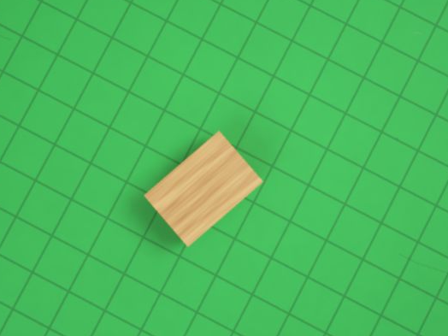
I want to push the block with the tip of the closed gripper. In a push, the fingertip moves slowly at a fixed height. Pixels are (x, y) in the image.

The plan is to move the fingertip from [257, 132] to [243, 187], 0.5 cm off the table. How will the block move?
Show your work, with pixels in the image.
In the image, it goes mostly down.
The center of mass is at [204, 188].
The push's line passes right of the center of mass.
Pushing down, right of the center of mass, turns it clockwise.
Answer: It slides, and turns clockwise by about 25° (seen from above).
